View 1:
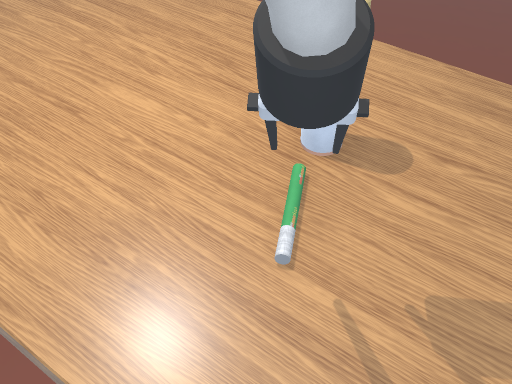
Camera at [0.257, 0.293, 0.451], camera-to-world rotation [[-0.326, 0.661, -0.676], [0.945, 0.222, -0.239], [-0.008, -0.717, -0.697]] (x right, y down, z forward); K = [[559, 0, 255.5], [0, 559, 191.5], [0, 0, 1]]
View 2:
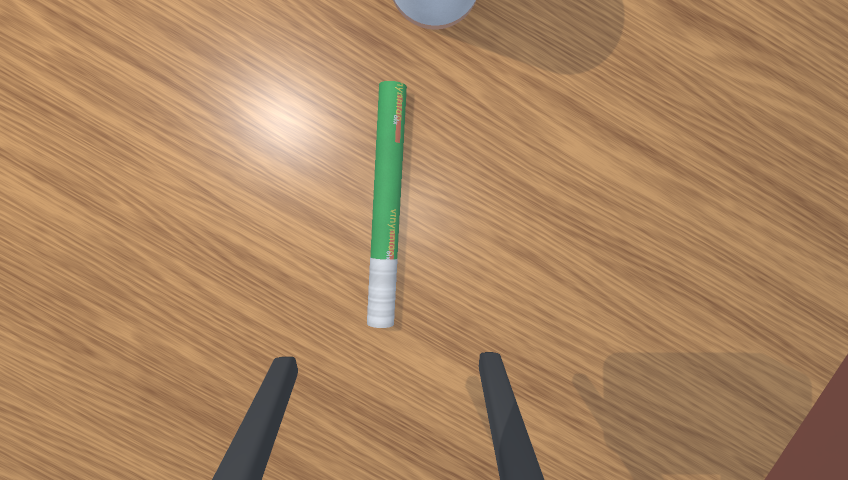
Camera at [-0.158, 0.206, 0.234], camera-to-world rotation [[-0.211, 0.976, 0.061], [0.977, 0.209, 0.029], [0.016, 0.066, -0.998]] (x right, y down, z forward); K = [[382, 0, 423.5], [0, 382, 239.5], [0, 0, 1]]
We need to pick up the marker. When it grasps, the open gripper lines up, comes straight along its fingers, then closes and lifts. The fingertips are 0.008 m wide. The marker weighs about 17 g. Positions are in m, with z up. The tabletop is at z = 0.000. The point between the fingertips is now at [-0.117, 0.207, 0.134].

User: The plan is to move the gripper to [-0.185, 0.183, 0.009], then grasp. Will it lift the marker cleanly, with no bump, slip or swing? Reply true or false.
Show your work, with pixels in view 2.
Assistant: Open fingertips: [346, 160] and [430, 159]
Their height above the table: 0.009 m
Way in: clear.
The fingers overlap it by 0.009 m from their tips.
Width at the pads: 0.015 m
Once gripped, the pads press on it about 10° from head-on.
Weight: about 17 g
Center of mass: [386, 207]
The pads can hold that.
Answer: true
